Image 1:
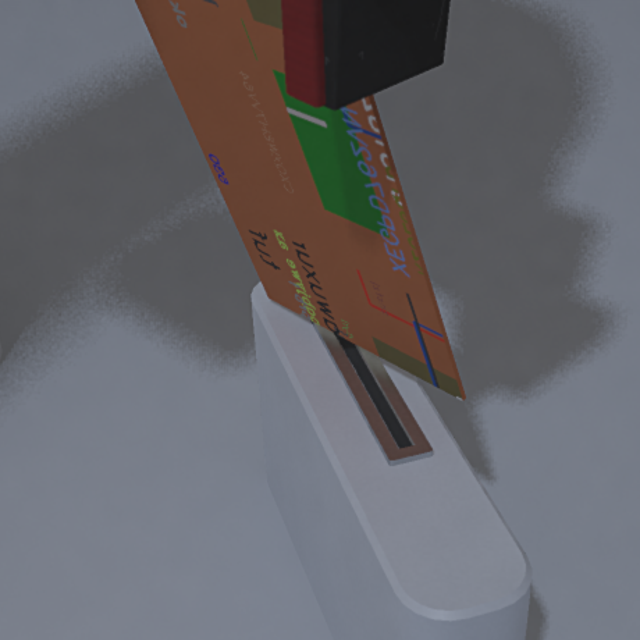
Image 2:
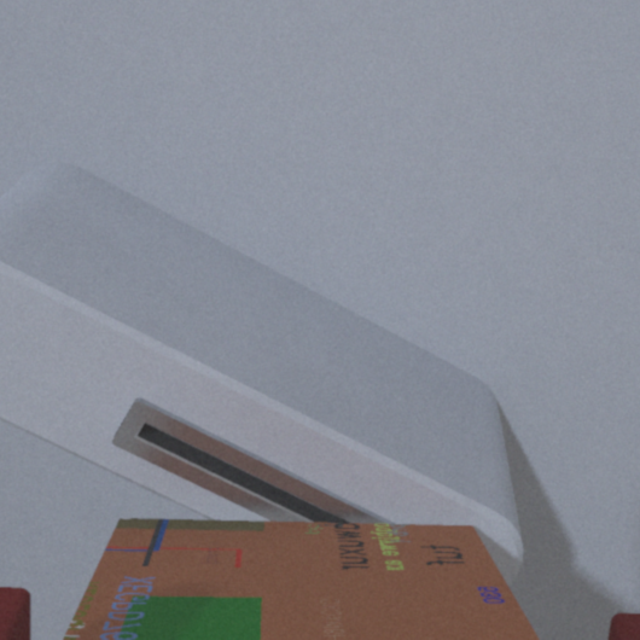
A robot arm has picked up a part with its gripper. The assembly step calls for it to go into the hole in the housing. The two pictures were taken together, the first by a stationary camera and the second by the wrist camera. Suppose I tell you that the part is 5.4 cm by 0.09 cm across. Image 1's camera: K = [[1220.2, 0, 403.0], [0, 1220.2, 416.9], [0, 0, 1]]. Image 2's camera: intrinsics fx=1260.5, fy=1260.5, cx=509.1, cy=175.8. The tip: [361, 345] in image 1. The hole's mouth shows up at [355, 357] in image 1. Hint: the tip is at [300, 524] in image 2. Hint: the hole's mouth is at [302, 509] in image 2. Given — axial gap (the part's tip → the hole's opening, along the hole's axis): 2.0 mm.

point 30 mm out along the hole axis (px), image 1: [352, 221]
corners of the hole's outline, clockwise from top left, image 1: [307, 283], [318, 281], [412, 444], [399, 447]
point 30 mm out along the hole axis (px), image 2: [287, 626]
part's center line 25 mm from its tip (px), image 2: [304, 573]
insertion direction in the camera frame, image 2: [-0.09, -0.27, 0.96]
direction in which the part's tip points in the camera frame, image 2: [-0.18, 0.01, 0.98]
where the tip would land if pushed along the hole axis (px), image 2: [301, 517]
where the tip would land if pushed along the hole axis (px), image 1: [361, 354]
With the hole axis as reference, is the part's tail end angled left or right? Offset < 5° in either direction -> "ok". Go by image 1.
left
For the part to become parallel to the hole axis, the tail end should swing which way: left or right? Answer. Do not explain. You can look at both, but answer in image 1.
right
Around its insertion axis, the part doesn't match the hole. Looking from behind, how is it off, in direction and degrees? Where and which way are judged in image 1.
Counter-clockwise by 26°
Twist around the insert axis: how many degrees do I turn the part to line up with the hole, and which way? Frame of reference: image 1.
26°, clockwise
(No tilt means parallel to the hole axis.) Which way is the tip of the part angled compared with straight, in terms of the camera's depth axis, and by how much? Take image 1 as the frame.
Away from the camera, 9°
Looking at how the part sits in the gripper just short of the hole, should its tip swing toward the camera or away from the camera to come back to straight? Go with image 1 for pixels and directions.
Its tip should swing 9° toward the camera.
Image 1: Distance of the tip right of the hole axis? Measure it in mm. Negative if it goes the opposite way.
+1.1
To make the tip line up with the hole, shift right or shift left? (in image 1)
left
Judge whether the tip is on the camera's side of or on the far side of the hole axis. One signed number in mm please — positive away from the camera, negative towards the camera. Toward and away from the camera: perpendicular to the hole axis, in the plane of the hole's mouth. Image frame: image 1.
+1.0
